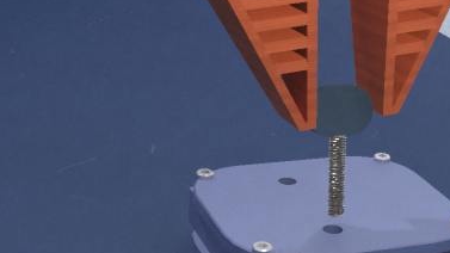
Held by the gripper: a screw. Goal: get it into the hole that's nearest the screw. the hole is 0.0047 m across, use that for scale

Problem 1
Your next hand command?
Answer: Swing the screw's upper end 4 degrees right and 11 degrees towards the camera, pivoting on its tip. Move the screw 2.4 mm towards the camera. Then guide it straight in.
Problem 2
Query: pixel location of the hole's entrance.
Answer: (332, 229)
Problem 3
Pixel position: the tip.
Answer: (335, 214)
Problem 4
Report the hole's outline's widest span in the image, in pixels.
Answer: 20 px
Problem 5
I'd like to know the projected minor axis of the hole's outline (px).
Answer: 9 px
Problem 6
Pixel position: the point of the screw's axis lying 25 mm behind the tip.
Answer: (338, 107)
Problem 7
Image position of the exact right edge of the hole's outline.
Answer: (342, 230)
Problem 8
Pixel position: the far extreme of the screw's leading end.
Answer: (336, 212)
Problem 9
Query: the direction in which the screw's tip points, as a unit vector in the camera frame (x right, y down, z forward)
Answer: [-0.01, 0.96, 0.28]
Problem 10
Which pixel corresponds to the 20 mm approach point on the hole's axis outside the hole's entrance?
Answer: (340, 148)
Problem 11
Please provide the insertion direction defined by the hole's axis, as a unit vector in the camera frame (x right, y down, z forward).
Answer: [-0.07, 0.88, 0.46]
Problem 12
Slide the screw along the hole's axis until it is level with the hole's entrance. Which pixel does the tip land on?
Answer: (334, 225)
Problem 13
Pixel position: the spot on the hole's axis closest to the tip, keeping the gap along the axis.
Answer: (333, 219)
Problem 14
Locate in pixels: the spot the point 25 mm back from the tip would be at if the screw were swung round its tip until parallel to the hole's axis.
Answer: (345, 112)
